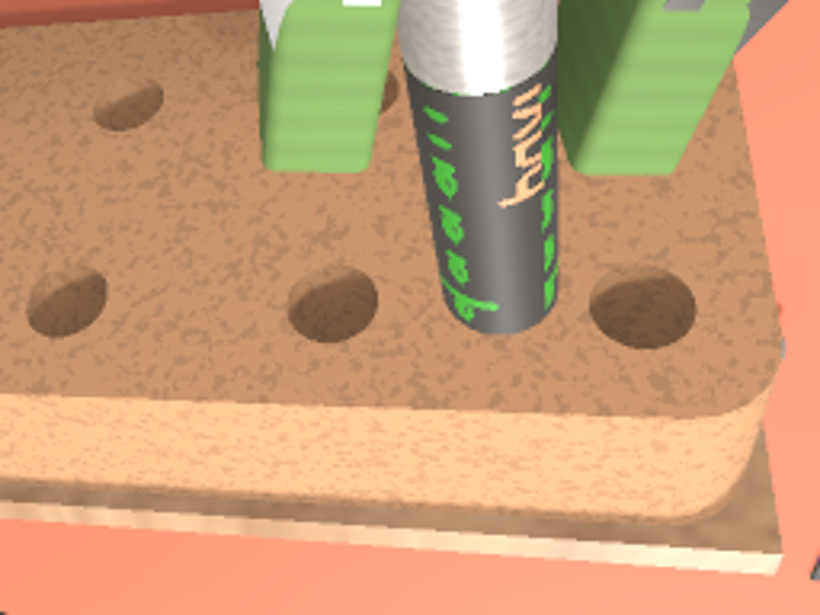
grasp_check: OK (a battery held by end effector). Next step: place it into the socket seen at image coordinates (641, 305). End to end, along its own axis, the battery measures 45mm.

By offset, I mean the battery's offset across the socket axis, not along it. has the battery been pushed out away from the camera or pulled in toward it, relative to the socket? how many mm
pulled in toward the camera, 13.8 mm
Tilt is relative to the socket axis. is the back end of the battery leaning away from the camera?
no
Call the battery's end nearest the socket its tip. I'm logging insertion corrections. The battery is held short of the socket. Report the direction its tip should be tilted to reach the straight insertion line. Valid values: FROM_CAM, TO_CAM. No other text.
TO_CAM
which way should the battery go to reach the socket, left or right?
right
